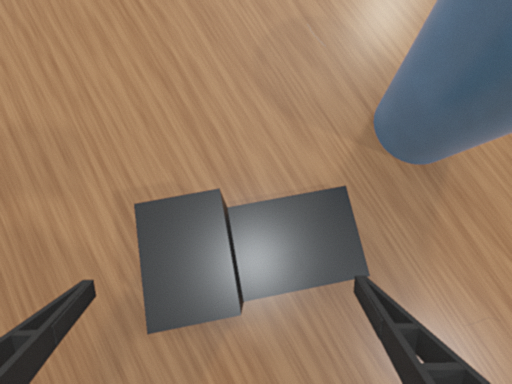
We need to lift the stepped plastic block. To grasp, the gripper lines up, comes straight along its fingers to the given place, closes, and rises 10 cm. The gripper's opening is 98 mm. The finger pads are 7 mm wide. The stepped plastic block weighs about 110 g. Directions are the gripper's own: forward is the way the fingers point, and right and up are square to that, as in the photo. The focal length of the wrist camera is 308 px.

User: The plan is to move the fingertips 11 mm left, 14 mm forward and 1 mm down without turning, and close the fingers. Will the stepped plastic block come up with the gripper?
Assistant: Yes

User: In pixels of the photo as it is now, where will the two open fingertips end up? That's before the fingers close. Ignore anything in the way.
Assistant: [86, 271] and [317, 267]

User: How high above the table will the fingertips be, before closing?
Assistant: 33 mm
